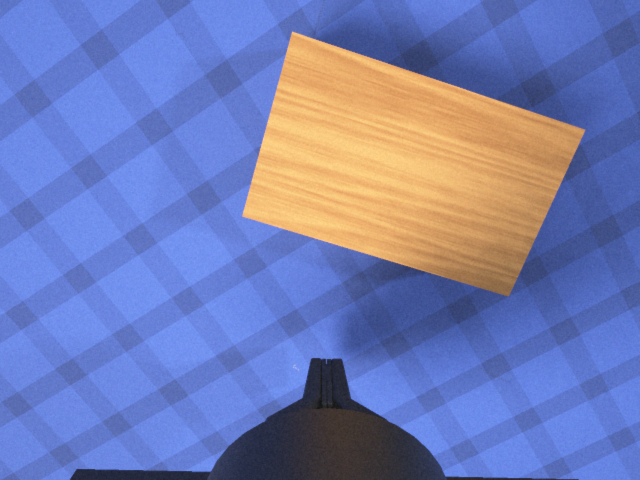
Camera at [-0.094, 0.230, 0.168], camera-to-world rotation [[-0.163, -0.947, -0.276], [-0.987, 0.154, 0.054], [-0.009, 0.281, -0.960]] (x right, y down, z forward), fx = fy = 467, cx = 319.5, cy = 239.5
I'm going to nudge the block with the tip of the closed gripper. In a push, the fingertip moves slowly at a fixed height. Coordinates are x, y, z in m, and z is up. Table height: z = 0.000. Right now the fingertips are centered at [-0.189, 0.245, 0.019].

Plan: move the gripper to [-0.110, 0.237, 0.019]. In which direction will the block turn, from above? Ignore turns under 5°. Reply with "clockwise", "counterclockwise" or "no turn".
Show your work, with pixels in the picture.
The push goes from [326, 379] to [311, 161].
In the picture, it goes mostly up.
The center of mass is at [399, 166].
The push's line passes left of the center of mass.
Pushing up, left of the center of mass, turns it clockwise.
Answer: clockwise
